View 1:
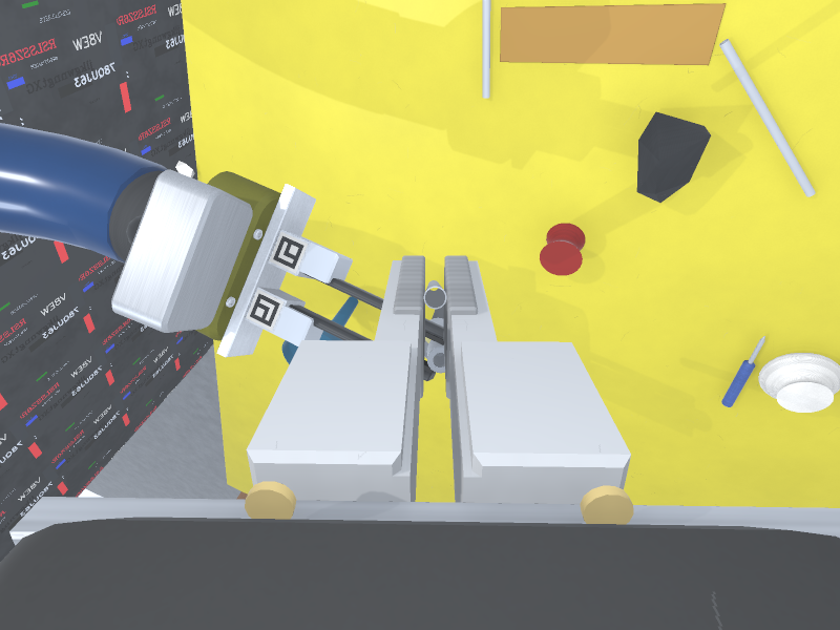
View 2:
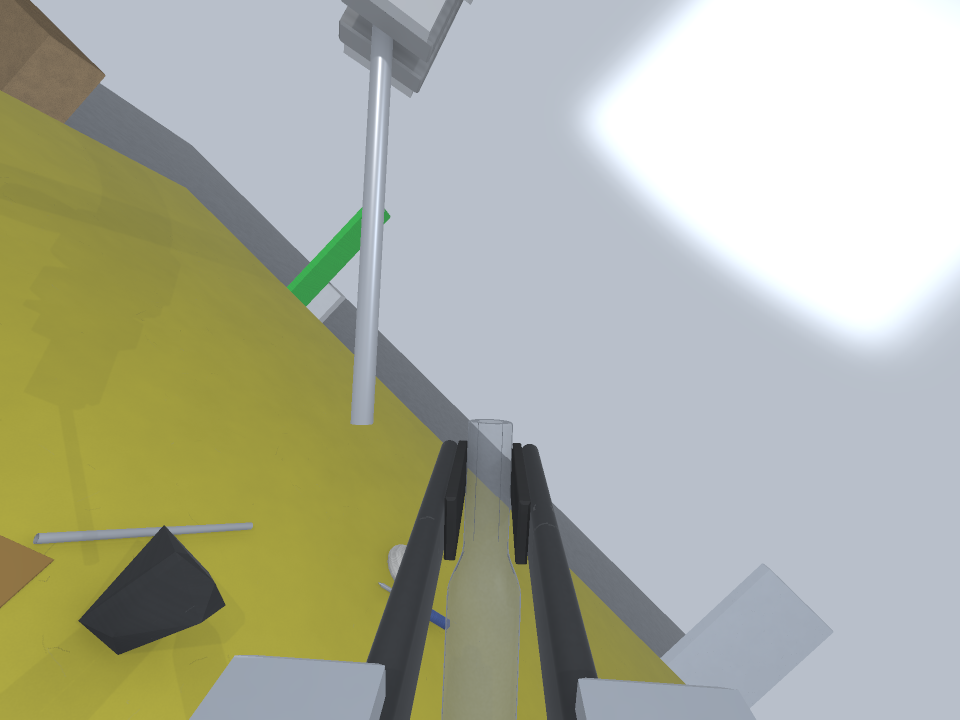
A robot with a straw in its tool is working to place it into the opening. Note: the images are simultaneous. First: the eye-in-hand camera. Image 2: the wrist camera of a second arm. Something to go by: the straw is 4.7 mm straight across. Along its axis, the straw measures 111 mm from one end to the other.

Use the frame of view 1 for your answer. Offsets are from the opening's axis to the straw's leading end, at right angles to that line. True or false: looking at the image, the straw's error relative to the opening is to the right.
False

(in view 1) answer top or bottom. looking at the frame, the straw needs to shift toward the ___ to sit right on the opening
bottom

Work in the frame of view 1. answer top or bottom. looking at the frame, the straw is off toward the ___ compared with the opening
top
